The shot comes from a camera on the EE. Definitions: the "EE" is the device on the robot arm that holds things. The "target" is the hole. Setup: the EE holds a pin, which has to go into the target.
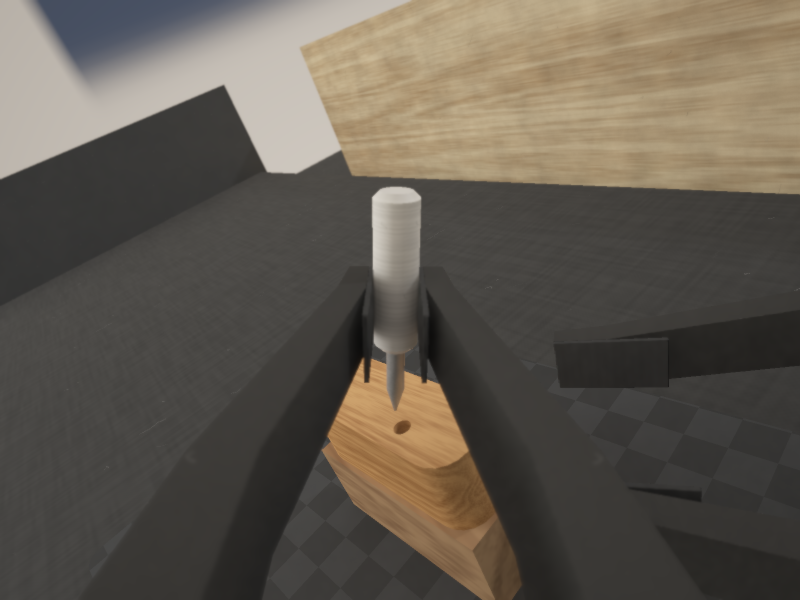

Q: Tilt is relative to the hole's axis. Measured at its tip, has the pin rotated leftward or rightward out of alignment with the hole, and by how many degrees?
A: Leftward, 21°
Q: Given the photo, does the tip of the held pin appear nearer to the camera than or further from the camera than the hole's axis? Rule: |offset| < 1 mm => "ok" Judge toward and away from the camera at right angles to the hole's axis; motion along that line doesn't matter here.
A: ok
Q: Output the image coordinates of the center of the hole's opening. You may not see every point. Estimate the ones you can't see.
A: [402, 427]
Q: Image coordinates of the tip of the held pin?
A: [395, 410]
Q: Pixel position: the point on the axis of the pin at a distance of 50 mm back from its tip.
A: [396, 268]
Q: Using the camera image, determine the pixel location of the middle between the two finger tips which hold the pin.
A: [396, 295]
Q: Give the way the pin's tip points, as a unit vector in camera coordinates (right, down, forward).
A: [-0.01, 0.92, 0.40]
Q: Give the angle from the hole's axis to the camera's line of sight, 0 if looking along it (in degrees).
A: 50°
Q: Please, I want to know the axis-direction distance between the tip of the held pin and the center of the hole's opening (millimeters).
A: 7.2 mm
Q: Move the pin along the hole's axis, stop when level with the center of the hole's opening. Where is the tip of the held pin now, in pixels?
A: [402, 425]
